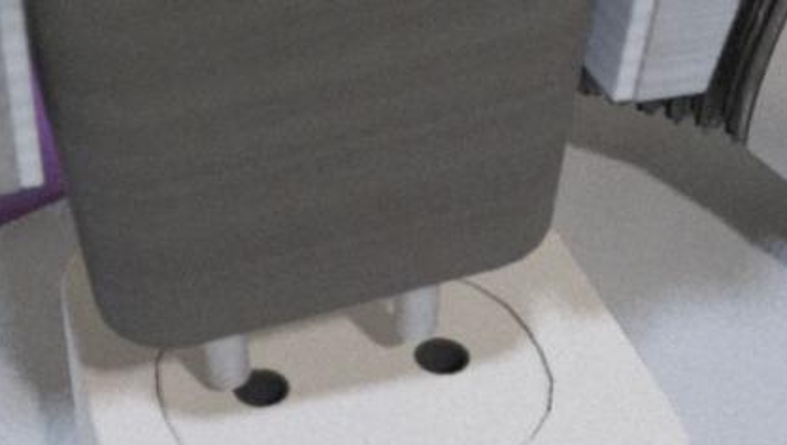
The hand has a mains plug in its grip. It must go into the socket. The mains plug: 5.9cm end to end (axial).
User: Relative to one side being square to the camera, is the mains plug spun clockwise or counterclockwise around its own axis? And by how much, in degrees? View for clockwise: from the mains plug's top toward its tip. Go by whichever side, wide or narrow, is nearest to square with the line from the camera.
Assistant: 14.9° counterclockwise
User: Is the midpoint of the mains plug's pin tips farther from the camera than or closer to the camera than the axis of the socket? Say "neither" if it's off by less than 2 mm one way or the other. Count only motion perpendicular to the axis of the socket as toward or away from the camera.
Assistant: neither
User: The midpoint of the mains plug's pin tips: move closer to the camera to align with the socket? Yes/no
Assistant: no
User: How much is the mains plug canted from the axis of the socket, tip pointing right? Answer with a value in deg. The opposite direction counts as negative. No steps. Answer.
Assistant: 2.7
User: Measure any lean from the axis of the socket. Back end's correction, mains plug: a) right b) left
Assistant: a
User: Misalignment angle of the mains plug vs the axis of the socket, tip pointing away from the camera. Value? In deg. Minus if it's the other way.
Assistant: 13.5
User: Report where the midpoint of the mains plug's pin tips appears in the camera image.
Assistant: (322, 349)
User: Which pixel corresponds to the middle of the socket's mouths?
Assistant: (352, 371)
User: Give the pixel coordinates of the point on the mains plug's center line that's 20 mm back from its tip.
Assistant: (318, 216)
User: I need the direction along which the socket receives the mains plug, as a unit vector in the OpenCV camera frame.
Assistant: [0.01, 0.69, 0.72]
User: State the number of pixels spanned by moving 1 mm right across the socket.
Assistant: 10.0
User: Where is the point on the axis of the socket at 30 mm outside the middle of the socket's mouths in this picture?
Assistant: (373, 112)
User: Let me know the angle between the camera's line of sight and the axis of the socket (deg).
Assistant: 47.5
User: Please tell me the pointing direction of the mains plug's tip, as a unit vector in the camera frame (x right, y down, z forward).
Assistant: [0.08, 0.51, 0.86]
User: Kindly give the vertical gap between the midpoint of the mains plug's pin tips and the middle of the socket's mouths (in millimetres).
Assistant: 3.7
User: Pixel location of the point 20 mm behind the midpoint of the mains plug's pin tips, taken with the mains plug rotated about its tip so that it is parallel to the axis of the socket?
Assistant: (332, 179)
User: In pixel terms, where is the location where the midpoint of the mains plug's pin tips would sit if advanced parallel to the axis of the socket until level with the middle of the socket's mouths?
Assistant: (320, 376)
